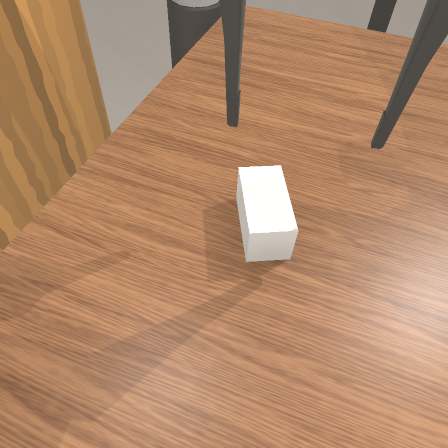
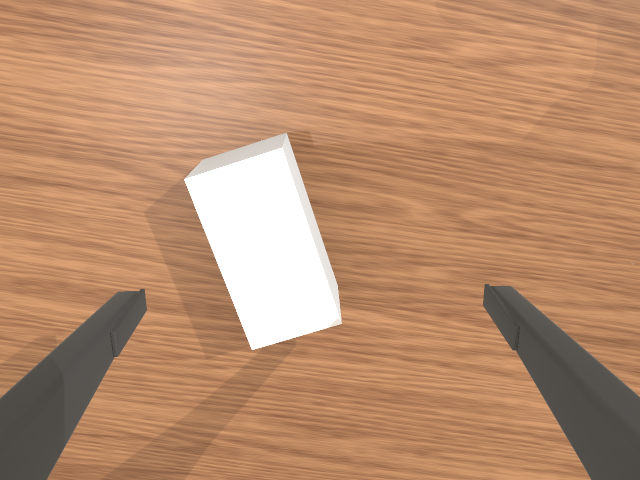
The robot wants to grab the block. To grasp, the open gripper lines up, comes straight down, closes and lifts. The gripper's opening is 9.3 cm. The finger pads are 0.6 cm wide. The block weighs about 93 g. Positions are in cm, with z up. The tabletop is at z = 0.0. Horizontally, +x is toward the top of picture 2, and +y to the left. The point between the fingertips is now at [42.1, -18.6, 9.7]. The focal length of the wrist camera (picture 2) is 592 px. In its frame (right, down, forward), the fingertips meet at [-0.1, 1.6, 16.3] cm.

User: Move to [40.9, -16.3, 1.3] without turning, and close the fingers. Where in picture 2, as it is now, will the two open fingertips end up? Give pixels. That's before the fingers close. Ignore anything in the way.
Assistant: [147, 243] and [371, 240]

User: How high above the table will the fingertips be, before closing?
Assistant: 1.3 cm

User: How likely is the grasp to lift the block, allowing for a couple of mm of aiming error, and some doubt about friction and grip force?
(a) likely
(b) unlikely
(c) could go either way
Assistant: a
